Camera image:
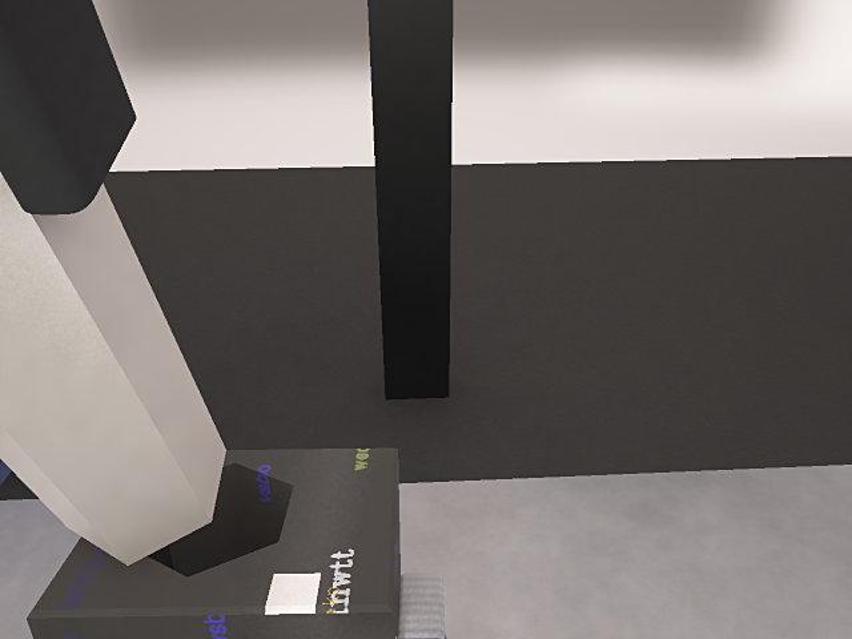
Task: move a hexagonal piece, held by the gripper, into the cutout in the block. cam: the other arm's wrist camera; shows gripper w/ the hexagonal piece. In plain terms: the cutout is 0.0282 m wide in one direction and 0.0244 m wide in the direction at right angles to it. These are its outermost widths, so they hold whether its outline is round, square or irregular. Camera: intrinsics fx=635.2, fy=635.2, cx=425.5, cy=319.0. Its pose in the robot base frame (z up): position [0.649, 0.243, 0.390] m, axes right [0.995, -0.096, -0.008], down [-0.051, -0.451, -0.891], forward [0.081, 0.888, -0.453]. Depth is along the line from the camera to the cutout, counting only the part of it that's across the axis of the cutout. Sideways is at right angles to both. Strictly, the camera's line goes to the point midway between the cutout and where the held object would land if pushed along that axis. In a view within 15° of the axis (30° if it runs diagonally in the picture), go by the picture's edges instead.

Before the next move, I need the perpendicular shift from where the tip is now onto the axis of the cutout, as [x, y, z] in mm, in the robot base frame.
[9.9, -1.0, -0.1]

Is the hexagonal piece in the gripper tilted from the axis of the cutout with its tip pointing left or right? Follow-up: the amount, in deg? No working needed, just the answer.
Right, 11°

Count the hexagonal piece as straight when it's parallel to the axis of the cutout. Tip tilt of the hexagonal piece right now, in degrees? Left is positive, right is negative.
-11°

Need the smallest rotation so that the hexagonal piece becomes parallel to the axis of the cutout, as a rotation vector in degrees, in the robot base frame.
[-24, 3, 0]

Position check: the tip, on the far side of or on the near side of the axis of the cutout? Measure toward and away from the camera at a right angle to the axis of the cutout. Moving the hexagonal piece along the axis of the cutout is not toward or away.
Far side

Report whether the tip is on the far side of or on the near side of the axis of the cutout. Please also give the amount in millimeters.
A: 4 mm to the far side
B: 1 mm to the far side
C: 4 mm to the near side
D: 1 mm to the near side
A

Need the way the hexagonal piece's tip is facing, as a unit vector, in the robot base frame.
[0.04, 0.34, -0.94]

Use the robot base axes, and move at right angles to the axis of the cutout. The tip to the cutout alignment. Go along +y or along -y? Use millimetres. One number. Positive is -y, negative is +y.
1

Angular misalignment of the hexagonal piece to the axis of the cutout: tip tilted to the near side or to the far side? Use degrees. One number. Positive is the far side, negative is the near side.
21

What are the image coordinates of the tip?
(150, 487)

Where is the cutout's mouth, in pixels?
(214, 513)

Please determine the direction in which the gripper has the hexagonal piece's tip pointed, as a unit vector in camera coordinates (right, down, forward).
[0.01, 0.68, 0.73]

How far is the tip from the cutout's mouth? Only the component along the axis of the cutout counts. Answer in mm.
5 mm

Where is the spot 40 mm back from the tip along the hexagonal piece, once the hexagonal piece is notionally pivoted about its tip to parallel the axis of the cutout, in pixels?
(101, 256)

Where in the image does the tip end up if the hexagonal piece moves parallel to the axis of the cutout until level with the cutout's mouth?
(155, 513)

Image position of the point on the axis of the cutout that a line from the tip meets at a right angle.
(209, 487)

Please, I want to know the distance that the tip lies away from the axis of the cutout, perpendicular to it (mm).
10 mm
